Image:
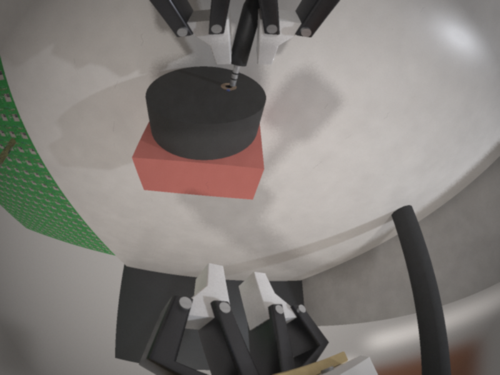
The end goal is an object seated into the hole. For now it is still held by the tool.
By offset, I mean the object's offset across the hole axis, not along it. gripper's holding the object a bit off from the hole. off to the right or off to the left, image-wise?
to the right

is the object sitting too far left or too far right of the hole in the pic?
too far right

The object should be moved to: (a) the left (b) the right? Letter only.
a

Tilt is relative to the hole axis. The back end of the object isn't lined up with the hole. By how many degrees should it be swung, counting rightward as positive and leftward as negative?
-4°

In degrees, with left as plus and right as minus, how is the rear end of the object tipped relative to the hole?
-4°

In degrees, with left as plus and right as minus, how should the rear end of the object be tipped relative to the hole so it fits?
+4°

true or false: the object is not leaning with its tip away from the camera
true
